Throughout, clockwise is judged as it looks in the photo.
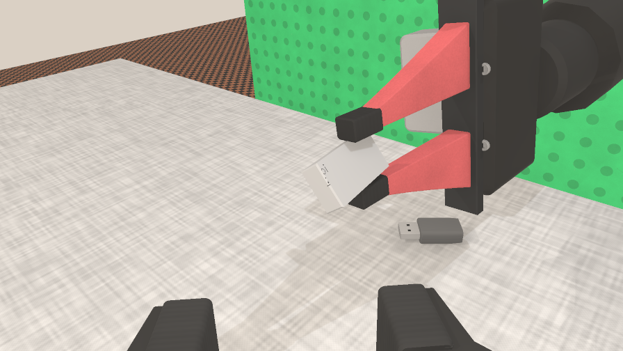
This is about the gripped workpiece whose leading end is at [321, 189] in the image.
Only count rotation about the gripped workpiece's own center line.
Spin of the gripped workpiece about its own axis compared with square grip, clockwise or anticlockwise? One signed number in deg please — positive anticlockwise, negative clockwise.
29
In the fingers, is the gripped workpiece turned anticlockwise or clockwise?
Anticlockwise
